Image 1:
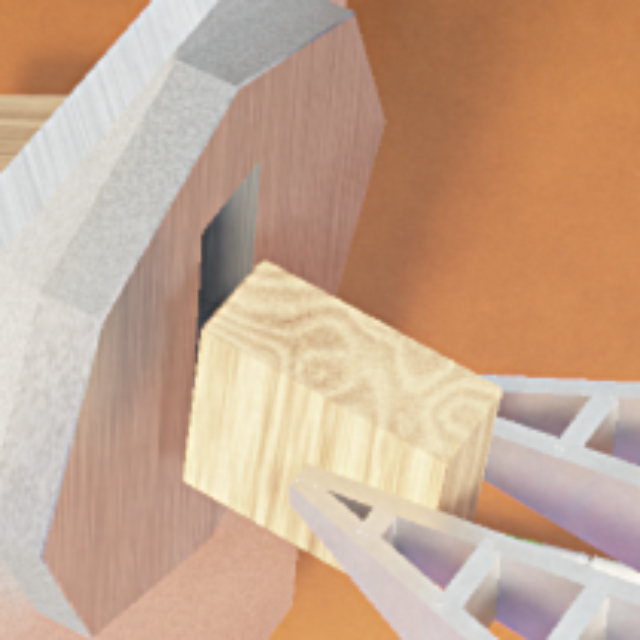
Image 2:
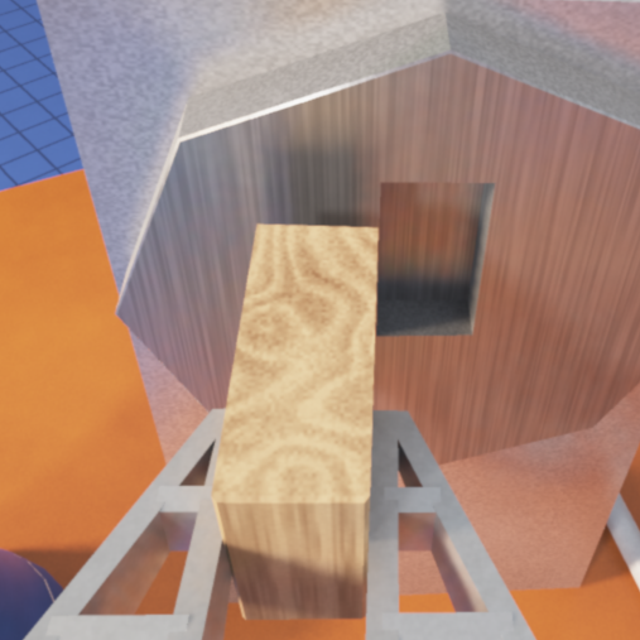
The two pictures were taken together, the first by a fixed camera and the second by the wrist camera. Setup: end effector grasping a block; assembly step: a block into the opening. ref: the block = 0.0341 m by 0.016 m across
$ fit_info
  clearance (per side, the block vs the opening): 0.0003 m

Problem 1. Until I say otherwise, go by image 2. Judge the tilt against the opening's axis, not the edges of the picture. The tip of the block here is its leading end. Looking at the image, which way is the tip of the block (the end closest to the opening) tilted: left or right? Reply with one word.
right
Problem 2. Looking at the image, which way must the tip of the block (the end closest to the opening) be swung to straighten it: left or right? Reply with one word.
left
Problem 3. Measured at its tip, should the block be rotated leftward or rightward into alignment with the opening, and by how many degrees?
Leftward, 2.2°
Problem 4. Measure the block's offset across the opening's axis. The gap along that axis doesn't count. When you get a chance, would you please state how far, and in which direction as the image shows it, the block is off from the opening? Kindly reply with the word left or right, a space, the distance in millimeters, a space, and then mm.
left 16.8 mm
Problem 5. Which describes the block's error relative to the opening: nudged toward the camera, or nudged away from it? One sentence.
It's nudged toward the camera.
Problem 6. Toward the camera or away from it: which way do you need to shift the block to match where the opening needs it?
Away
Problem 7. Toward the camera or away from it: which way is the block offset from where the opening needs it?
Toward
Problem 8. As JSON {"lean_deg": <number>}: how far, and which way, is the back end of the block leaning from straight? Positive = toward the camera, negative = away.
{"lean_deg": -2.8}
